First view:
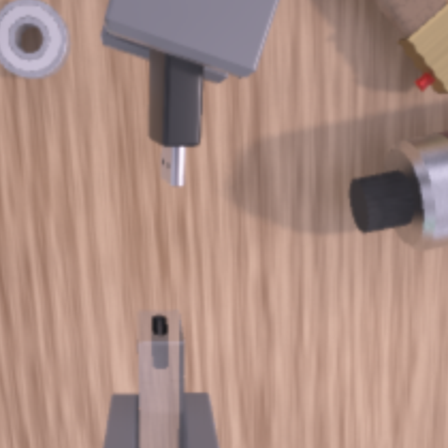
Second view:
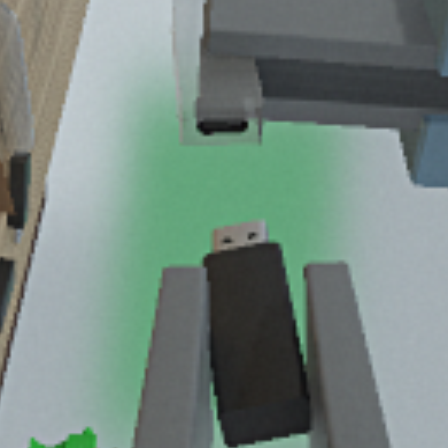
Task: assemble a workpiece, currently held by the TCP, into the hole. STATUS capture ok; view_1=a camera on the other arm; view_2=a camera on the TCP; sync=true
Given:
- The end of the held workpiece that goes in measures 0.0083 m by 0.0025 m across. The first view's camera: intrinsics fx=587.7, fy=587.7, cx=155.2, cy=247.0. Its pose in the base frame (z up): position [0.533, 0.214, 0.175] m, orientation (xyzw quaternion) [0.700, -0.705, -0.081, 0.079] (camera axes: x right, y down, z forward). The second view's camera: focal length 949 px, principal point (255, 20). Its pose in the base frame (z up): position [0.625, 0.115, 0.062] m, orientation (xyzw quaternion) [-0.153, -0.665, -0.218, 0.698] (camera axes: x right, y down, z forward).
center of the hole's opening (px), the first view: (159, 324)
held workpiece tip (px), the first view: (172, 182)
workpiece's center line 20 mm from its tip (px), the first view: (175, 63)
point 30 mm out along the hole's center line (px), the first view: (158, 169)
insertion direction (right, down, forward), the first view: [0.01, 0.95, 0.32]
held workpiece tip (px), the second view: (238, 229)
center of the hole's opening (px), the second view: (222, 127)
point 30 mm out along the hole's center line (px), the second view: (240, 252)
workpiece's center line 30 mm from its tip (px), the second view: (263, 400)
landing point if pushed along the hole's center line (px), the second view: (222, 116)
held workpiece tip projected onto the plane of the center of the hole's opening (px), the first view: (172, 324)
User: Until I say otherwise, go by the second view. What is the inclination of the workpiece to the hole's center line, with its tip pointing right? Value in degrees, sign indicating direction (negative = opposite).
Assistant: 0
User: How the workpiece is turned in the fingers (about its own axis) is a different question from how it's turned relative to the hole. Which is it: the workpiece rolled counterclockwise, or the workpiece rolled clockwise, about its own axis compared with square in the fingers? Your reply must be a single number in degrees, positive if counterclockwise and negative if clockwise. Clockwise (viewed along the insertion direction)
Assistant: 8
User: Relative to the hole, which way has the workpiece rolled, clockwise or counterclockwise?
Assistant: counterclockwise
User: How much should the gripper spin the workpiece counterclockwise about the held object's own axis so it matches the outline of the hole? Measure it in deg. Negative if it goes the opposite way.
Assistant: -12
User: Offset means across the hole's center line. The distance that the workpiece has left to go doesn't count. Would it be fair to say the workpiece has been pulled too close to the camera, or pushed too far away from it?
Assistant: pulled
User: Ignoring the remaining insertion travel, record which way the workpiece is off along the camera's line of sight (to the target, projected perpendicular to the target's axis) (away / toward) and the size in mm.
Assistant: Toward, 2 mm
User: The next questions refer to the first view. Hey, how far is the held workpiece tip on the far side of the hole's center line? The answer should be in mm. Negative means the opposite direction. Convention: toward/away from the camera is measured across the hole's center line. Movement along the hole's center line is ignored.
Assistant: 0
